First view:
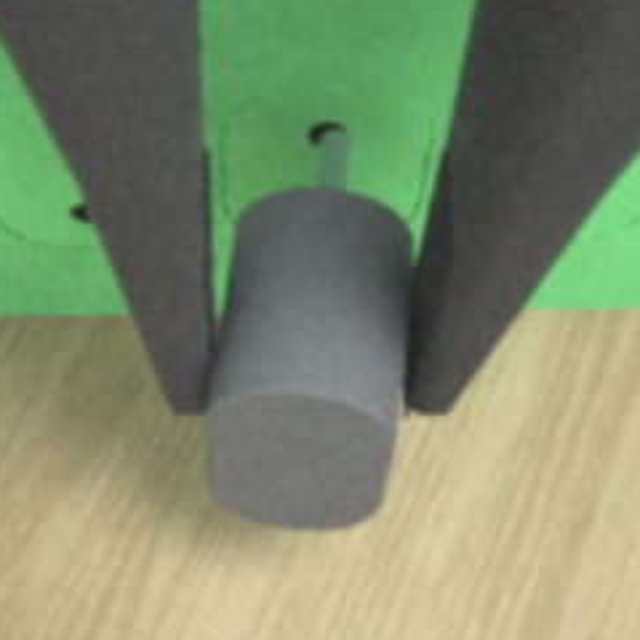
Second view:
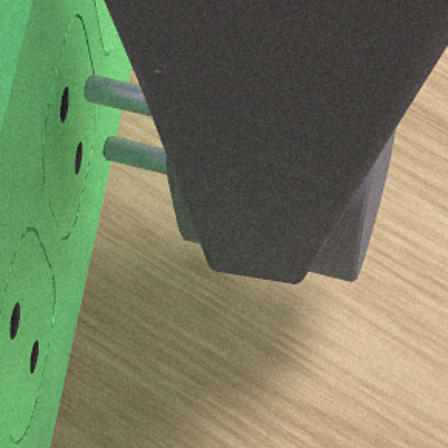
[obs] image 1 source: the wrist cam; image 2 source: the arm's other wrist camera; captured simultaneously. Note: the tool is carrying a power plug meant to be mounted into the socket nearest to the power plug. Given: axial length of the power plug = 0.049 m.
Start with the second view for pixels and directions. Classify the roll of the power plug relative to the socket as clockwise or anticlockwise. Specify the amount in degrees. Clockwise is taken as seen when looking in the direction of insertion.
1 degree clockwise

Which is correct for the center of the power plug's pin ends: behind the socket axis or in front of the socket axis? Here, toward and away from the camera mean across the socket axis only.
In front

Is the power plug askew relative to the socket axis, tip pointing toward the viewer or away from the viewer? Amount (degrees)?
7 degrees away

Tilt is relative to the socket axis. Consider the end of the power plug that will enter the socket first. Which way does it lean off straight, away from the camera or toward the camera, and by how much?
Away from the camera, 7°

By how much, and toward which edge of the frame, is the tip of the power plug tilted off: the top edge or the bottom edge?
4° toward the top edge

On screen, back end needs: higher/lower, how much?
Higher, 4°

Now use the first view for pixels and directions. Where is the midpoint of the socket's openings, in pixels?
[324, 174]

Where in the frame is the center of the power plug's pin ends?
[332, 182]

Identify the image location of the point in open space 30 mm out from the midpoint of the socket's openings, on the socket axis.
[327, 348]

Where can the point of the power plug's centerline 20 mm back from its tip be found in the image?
[318, 294]

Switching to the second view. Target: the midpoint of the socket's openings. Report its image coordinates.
[72, 132]

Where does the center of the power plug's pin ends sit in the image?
[97, 118]

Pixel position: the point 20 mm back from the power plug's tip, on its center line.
[210, 145]

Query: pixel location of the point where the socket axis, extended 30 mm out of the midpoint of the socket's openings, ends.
[243, 159]

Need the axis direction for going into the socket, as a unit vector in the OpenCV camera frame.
[-0.99, -0.16, 0.05]

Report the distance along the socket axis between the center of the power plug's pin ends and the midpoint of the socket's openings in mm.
4.8 mm

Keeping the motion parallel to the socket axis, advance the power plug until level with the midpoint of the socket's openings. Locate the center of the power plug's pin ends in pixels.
[69, 114]

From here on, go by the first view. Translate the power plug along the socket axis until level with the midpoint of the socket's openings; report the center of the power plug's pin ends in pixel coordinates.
[331, 155]

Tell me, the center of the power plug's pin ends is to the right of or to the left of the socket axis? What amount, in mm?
1.2 mm right

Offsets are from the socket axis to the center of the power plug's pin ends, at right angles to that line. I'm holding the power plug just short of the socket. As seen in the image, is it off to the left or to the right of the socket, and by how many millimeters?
To the right, 1.2 mm
